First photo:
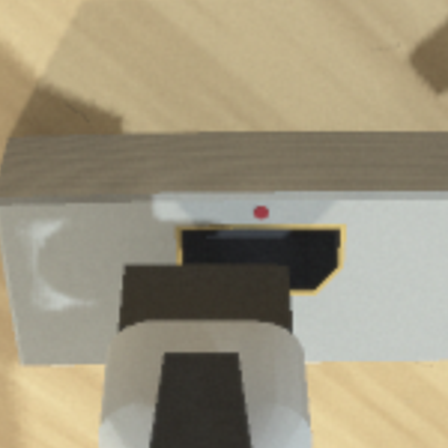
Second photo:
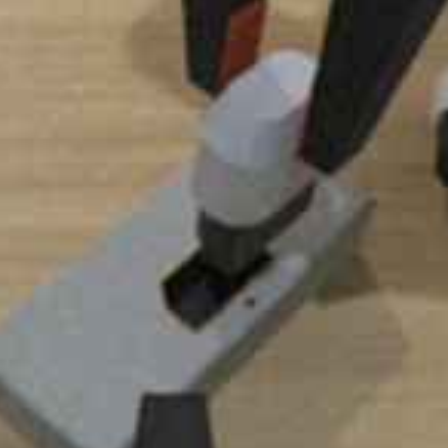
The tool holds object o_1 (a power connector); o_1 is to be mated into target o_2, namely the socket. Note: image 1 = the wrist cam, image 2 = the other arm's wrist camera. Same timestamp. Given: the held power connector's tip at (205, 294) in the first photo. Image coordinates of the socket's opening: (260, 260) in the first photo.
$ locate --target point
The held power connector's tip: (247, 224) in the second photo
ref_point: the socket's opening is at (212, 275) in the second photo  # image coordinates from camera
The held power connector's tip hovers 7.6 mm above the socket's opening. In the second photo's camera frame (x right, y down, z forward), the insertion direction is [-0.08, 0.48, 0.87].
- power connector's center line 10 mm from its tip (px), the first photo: (205, 345)
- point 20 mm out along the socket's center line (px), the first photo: (266, 360)
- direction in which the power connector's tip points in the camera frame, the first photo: [0.00, -0.68, 0.74]
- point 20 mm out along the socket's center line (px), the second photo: (226, 200)
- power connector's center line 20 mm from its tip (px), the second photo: (265, 144)
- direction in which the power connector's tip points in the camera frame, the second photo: [-0.08, 0.48, 0.87]
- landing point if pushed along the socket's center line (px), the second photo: (241, 251)
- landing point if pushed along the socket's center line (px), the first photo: (205, 259)

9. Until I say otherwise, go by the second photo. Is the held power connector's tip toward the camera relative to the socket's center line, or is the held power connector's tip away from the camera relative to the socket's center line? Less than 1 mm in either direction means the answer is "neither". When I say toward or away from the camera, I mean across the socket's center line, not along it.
away

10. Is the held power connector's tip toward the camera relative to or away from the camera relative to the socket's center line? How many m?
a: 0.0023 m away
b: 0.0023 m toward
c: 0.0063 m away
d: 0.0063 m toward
c

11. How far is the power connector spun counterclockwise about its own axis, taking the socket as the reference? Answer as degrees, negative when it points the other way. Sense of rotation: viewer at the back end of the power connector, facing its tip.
-2

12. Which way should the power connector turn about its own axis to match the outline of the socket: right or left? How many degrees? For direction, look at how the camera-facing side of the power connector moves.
2° right

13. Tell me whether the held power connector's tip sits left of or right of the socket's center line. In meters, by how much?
0.0041 m right

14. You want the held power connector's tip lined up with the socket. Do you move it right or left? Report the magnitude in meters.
0.0041 m left

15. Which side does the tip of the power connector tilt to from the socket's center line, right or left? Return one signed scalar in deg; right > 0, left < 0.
0

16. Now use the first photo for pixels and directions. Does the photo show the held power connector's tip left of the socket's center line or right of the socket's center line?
left

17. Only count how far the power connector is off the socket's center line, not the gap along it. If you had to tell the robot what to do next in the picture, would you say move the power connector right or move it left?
I'd say move it right.
